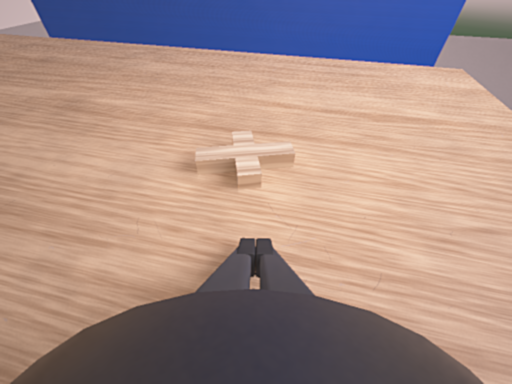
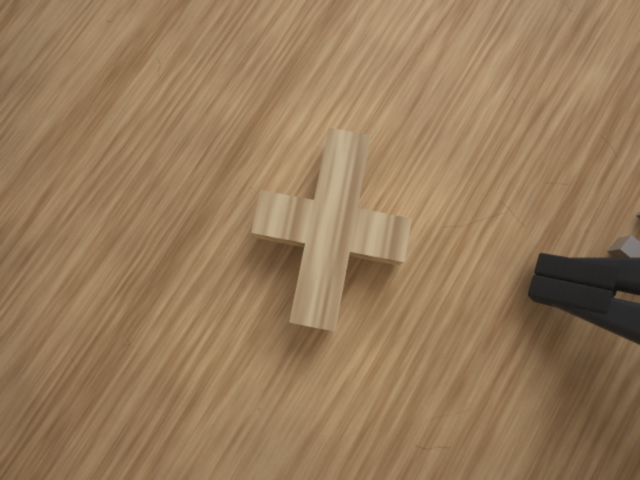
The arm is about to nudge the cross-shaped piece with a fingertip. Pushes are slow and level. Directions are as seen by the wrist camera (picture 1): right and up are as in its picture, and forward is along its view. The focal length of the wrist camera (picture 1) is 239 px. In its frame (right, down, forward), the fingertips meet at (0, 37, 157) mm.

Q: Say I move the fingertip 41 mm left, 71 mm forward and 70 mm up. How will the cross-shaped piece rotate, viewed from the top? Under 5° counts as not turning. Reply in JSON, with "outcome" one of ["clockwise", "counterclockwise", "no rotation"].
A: {"outcome": "clockwise"}

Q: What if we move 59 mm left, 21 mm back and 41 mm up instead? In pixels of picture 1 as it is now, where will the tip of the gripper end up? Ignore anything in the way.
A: (151, 185)

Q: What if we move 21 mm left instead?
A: (224, 247)
